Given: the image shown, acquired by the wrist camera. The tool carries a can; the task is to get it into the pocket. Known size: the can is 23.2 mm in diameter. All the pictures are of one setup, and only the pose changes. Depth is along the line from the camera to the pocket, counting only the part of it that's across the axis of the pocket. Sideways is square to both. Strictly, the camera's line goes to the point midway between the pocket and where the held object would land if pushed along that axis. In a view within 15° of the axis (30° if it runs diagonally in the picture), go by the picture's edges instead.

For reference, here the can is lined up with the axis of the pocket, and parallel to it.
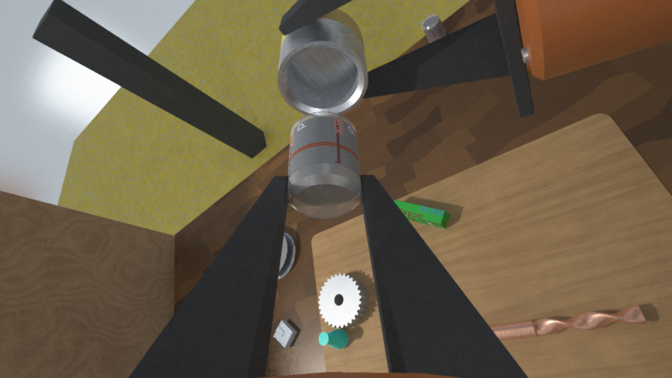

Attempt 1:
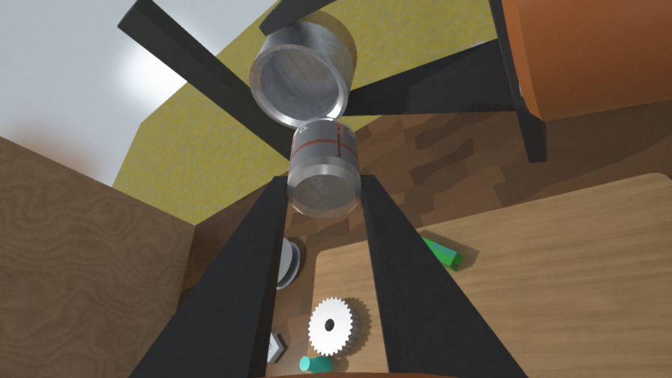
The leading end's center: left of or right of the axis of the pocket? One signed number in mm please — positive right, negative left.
15
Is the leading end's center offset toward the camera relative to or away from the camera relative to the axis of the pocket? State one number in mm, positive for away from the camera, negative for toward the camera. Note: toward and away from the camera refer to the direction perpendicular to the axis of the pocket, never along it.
7
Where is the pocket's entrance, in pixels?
[298, 92]
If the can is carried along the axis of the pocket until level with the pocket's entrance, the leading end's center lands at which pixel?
[330, 120]
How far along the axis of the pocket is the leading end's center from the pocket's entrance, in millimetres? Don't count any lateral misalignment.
12 mm

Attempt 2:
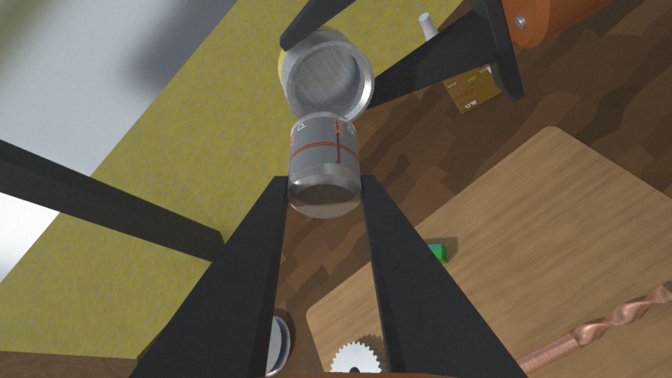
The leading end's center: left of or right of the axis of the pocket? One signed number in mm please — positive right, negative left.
-11
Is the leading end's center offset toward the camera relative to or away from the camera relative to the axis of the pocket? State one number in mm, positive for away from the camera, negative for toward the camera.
1
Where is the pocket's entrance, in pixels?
[331, 89]
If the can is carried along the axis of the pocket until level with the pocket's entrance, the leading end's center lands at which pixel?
[310, 105]
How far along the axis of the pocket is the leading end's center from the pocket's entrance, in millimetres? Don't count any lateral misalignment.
23 mm

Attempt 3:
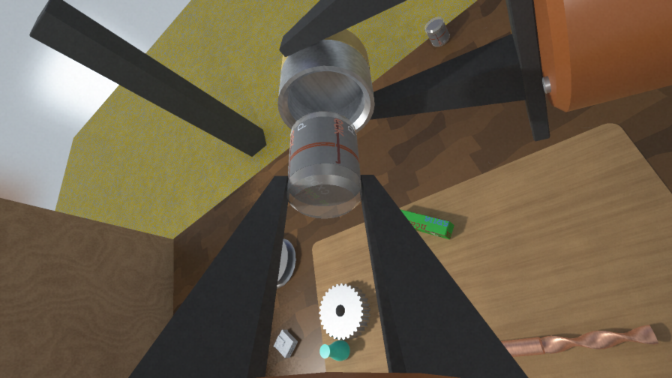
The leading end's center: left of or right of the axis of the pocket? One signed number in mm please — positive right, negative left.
-1
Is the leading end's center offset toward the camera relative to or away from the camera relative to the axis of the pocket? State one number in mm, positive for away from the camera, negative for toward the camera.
-1
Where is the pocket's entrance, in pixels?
[326, 108]
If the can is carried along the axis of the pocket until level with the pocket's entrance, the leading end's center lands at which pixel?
[323, 106]
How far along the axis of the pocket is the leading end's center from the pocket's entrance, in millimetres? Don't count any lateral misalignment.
13 mm

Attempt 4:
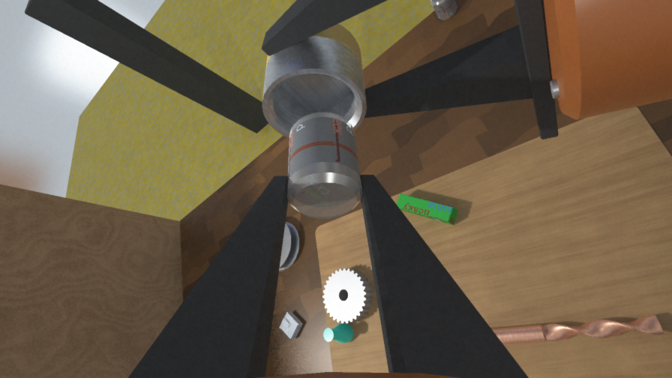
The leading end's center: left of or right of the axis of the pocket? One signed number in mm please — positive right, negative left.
3
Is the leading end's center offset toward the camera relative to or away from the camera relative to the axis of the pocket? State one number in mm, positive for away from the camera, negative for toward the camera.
5
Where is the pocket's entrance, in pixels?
[314, 111]
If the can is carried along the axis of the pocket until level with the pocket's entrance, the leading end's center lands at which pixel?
[322, 120]
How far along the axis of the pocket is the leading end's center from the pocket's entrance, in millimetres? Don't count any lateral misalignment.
6 mm

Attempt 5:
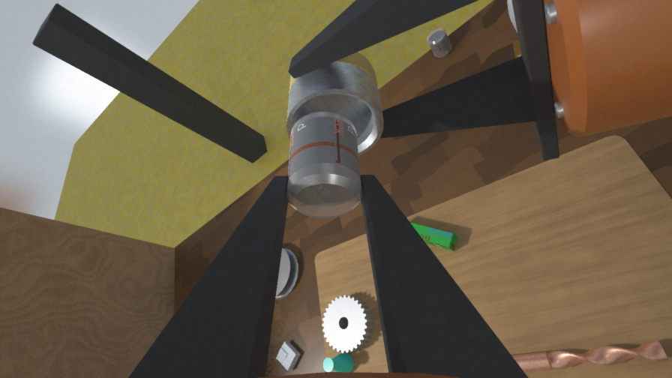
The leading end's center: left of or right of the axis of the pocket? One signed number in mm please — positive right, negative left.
-4
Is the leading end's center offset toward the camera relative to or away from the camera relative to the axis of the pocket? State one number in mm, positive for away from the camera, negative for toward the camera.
-4
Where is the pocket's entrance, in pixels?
[335, 129]
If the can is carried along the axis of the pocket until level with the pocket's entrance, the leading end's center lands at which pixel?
[323, 120]
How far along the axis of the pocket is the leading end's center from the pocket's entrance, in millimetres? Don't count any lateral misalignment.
6 mm

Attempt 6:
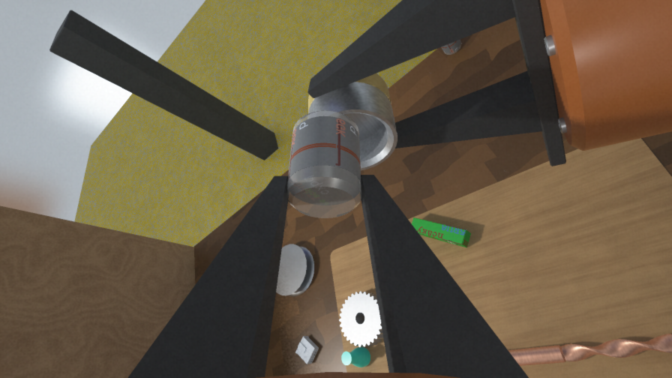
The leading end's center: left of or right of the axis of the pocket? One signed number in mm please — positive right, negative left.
-10
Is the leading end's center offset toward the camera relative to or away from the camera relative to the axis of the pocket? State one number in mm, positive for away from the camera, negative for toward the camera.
-17
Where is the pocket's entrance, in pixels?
[352, 144]
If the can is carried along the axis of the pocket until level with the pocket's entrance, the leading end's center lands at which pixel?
[325, 114]
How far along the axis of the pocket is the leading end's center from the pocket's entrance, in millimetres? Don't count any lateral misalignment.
8 mm

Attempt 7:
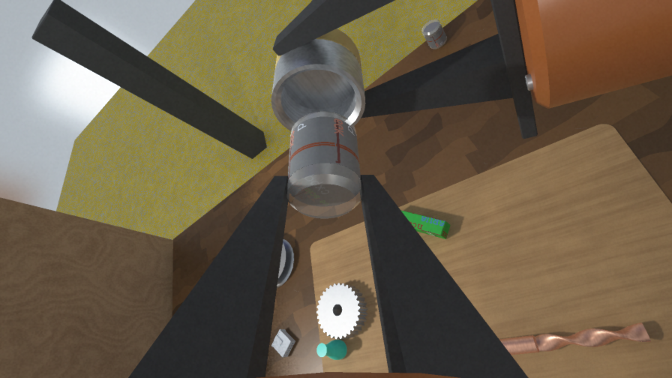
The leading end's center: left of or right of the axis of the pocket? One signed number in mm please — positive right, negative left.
2
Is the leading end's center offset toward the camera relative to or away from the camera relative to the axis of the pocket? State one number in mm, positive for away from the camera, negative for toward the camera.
-2
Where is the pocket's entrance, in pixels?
[318, 105]
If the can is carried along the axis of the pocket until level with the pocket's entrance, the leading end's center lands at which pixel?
[323, 101]
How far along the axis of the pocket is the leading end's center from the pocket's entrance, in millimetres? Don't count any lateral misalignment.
17 mm
